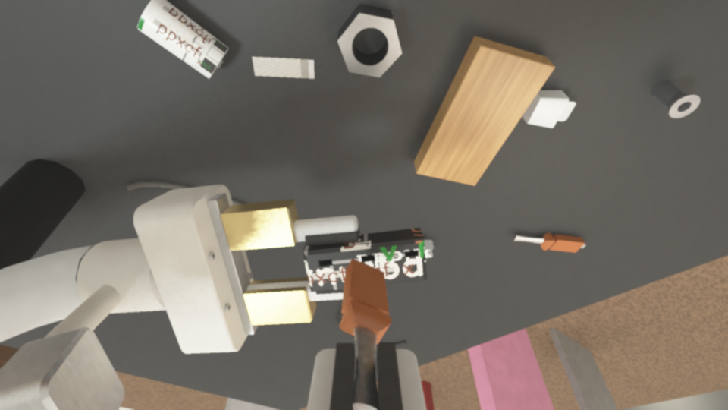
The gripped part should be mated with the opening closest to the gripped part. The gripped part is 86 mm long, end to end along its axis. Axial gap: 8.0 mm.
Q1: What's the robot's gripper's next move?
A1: Roll the gripped part 33° counterclockwise, as seen from its rear end. Move the gripped part 2 mm right. Then slide it straight in.
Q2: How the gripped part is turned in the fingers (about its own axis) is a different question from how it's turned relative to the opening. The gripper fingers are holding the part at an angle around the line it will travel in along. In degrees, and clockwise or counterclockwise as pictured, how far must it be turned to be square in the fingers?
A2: 26 degrees, counterclockwise
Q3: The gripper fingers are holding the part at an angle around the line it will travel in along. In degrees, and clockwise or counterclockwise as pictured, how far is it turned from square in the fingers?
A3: 26 degrees, clockwise
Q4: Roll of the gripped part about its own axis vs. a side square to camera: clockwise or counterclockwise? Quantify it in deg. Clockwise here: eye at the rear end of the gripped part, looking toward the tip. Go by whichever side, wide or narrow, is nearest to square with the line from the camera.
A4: Clockwise, 26°
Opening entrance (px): [368, 258]
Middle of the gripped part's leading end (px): [364, 265]
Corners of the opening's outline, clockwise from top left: [361, 256], [374, 254], [375, 260], [362, 262]
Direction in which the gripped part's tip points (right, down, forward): [0.03, -0.33, 0.94]
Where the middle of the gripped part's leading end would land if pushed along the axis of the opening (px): [364, 258]
